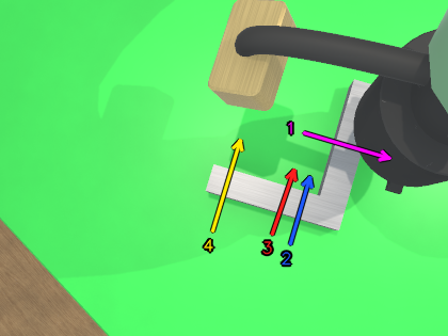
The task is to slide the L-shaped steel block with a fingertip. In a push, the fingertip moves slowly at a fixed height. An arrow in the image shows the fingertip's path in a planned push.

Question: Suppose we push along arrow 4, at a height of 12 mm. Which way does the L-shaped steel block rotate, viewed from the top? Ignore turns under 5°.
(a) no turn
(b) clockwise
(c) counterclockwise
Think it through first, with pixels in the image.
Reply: The push goes from (212, 231) to (240, 140).
In the image, it goes mostly up.
The center of mass is at (309, 172).
The push's line passes left of the center of mass.
Pushing up, left of the center of mass, turns it clockwise.
Answer: b
